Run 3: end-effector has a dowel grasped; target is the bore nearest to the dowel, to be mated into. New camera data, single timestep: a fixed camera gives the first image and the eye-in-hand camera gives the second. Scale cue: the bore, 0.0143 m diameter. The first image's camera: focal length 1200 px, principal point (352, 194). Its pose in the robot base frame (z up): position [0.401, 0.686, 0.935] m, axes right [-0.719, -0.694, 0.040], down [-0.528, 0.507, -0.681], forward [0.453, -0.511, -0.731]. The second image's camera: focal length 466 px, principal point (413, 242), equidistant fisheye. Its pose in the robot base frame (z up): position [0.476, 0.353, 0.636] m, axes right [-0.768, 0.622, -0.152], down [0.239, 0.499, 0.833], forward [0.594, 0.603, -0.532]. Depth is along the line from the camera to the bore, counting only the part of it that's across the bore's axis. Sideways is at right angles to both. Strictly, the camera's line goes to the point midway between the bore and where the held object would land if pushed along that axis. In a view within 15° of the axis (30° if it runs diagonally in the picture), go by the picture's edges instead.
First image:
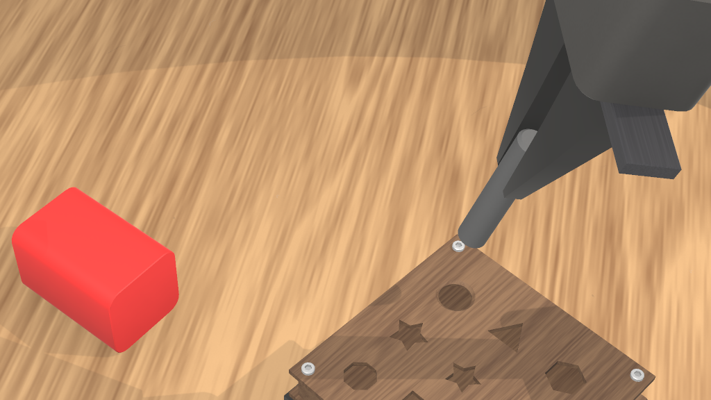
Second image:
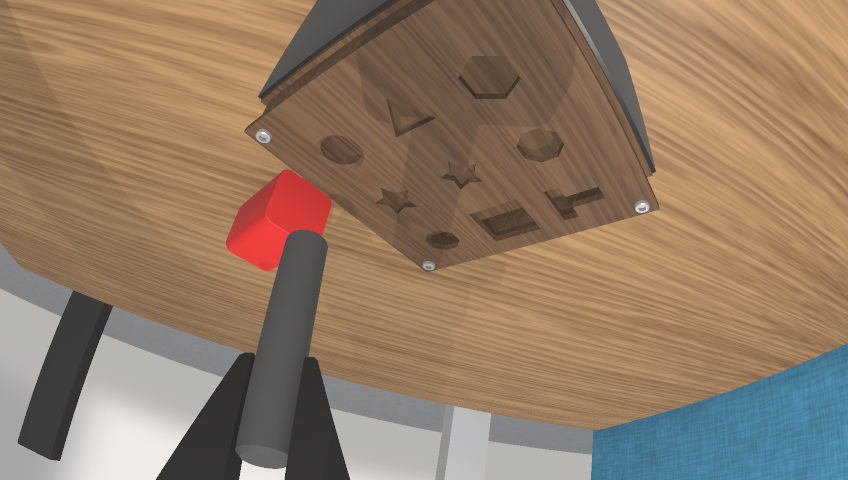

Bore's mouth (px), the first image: (455, 295)
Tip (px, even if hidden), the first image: (471, 237)
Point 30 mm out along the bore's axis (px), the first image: (463, 249)
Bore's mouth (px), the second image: (339, 153)
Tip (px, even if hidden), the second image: (307, 242)
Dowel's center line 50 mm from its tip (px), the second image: (273, 400)
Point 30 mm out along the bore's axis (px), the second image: (315, 225)
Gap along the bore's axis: 37.8 mm
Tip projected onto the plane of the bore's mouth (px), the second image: (339, 148)
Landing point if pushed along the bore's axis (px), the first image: (461, 294)

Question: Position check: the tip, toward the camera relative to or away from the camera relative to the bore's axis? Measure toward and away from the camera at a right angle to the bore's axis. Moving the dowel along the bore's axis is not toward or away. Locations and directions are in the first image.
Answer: Away

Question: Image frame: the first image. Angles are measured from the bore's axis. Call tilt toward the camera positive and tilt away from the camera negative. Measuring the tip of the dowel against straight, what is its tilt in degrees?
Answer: -4°

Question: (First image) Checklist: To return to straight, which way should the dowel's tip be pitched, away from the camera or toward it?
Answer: The tip should be pitched 4° toward the camera.

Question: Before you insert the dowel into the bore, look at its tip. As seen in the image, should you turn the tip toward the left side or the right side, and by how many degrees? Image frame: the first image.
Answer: The right side, 15 degrees

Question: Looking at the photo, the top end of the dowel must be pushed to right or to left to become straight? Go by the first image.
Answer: left

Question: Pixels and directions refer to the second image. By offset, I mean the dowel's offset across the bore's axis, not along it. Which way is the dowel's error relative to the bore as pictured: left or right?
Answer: Left

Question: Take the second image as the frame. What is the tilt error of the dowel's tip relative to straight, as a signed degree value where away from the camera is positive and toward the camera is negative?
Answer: +15°

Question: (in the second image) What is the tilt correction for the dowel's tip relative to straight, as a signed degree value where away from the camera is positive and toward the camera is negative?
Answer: -15°
